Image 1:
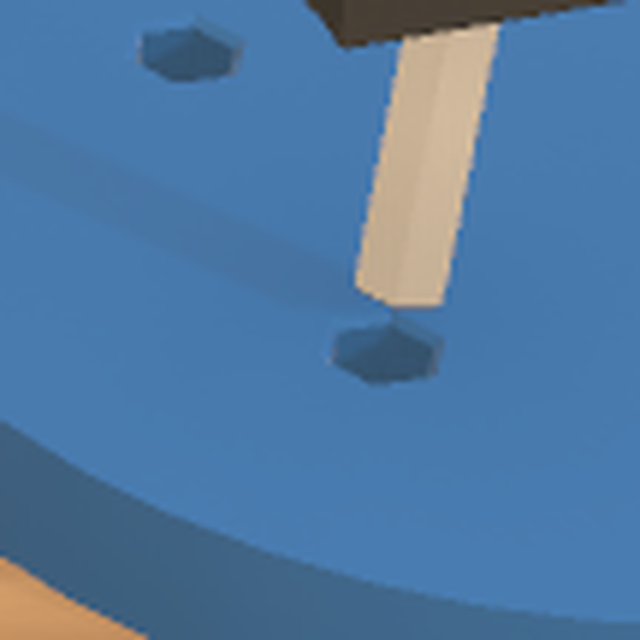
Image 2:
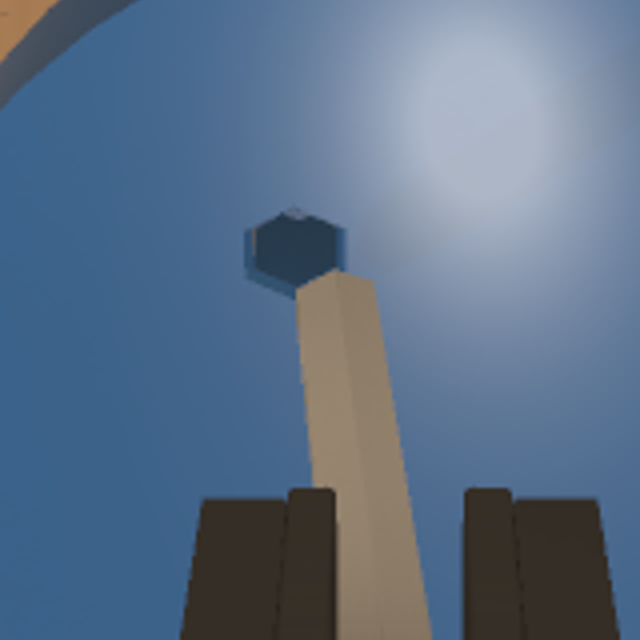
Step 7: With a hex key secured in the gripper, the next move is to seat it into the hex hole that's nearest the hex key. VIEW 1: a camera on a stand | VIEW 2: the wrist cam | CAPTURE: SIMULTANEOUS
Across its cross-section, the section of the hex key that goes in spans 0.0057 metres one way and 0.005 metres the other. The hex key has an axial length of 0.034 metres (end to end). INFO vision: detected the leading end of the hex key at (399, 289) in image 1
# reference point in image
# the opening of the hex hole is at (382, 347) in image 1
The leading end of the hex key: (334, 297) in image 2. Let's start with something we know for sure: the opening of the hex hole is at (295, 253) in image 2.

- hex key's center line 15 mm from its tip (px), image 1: (447, 51)
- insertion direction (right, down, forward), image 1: [-0.10, 0.83, 0.55]
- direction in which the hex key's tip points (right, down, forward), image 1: [-0.17, 0.89, 0.42]
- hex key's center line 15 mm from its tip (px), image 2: (364, 523)
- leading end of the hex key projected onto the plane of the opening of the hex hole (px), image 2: (334, 274)
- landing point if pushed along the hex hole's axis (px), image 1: (395, 318)
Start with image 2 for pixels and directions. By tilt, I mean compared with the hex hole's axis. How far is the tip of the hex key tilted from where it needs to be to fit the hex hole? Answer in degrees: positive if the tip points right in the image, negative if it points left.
-6.5°
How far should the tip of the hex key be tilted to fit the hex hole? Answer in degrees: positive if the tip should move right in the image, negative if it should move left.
+6.5°
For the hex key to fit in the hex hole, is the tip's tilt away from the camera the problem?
No
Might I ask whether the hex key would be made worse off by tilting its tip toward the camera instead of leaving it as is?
Yes
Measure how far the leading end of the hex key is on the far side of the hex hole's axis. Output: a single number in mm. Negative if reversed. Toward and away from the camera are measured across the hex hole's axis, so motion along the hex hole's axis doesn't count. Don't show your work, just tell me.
1.7
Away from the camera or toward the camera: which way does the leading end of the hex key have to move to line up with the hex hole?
toward
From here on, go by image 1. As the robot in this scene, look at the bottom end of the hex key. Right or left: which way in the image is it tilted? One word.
left
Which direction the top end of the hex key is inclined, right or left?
It is inclined to the right.
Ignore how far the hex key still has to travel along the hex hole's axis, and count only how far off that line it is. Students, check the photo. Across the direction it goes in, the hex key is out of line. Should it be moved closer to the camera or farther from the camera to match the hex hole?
Closer
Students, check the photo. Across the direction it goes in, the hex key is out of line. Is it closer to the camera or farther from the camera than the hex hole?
Farther
